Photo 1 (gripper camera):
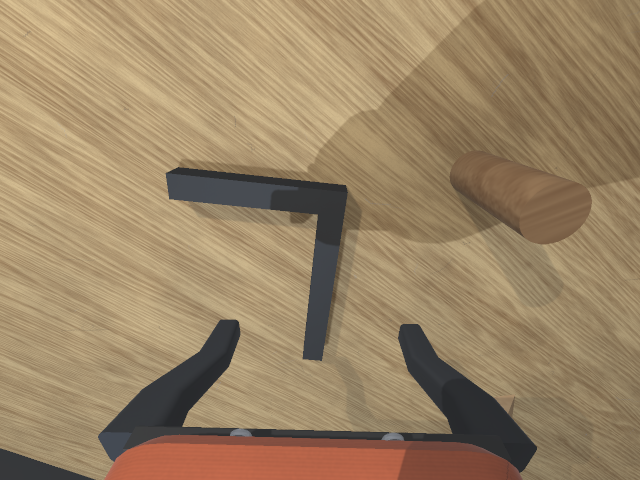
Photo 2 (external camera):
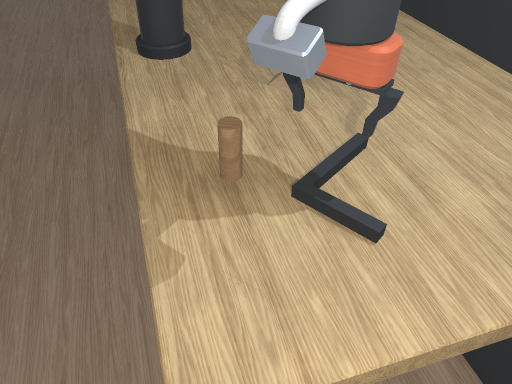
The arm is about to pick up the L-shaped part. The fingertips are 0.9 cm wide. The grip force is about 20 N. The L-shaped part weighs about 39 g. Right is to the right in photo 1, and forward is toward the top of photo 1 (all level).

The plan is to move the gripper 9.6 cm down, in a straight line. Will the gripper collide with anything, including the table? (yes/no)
yes

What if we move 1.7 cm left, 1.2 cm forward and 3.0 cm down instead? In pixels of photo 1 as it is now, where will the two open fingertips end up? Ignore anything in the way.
(218, 264) and (353, 267)

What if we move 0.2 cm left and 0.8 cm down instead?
(240, 314) and (390, 318)

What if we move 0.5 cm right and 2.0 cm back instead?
(256, 362) and (404, 365)

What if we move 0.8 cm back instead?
(242, 342) and (396, 346)
